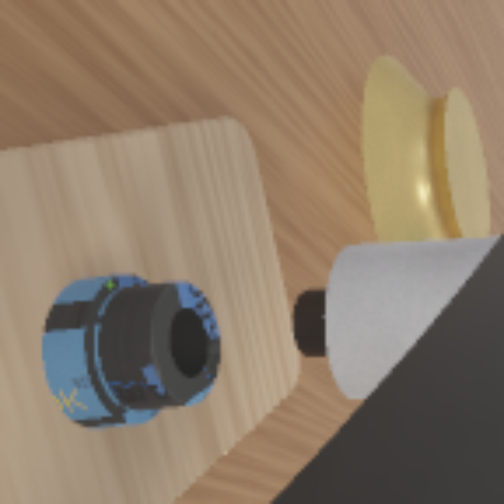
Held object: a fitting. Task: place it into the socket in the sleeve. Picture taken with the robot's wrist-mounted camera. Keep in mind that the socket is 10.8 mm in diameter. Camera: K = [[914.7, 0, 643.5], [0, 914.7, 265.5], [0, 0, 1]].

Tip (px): (306, 323)
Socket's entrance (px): (189, 342)
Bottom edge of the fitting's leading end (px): (307, 355)
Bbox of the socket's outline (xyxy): [169, 307, 208, 377]
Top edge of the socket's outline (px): (186, 307)
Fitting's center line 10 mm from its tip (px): (370, 321)
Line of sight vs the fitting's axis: 67 deg
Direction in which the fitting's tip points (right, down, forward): [-1.00, 0.04, 0.05]
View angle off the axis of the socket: 61 deg
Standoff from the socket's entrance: 18 mm
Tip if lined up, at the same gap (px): (302, 329)
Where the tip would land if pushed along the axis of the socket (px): (194, 336)
